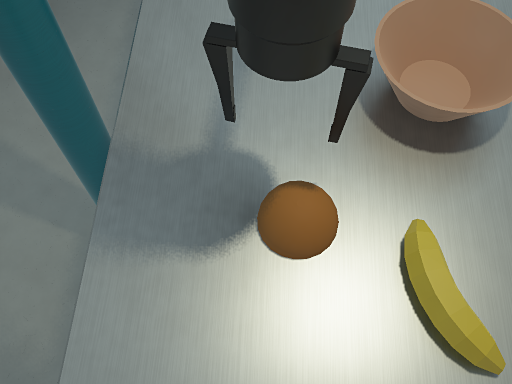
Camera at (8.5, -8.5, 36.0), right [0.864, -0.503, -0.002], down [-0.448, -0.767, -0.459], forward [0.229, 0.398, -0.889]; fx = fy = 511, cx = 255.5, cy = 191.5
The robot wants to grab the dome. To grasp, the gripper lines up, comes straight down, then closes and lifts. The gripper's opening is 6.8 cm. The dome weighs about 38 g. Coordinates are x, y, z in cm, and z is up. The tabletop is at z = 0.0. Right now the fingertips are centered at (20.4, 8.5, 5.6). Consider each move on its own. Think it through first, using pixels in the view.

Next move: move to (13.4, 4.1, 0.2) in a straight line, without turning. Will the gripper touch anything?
Path of the gripper's tip: (281, 129) to (228, 252)
Height above the table: 5.6 cm to 0.2 cm
After 4.6 cm, a finger hits the dome at (301, 200).
Answer: Yes.

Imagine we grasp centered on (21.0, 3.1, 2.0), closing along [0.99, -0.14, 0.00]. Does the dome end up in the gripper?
Open fingertips: (281, 222) and (365, 190)
Their height above the table: 2.0 cm
Way in: a finger hits the dome at (280, 216).
Answer: No
